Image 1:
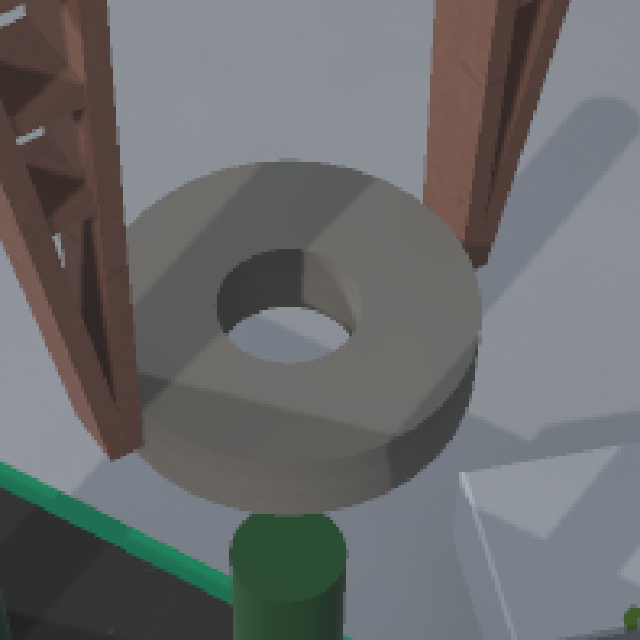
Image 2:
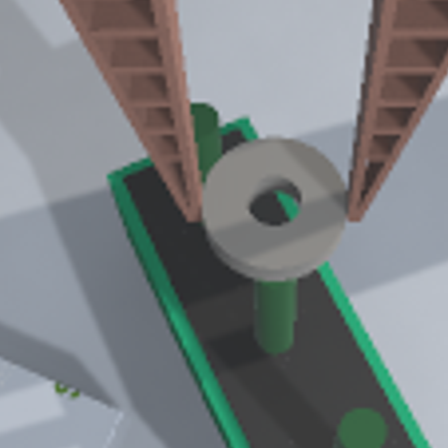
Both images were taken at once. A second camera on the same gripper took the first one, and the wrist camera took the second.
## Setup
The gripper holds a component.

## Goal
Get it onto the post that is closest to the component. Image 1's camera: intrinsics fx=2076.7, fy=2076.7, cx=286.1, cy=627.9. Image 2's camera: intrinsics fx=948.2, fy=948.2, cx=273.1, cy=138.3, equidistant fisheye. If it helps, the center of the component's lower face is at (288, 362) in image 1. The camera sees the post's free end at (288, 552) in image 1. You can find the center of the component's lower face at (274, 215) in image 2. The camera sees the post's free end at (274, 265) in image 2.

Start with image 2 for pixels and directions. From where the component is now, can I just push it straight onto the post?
Yes. It's lined up and straight, so slide it straight on.
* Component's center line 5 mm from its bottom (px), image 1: (288, 322)
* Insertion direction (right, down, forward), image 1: [0.00, 0.51, 0.86]
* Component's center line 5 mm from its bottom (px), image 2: (274, 205)
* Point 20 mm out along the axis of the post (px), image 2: (274, 231)
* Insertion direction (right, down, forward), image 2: [0.00, 0.49, 0.87]
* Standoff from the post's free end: 28 mm
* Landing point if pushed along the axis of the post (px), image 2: (274, 265)
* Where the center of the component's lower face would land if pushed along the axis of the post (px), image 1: (287, 552)
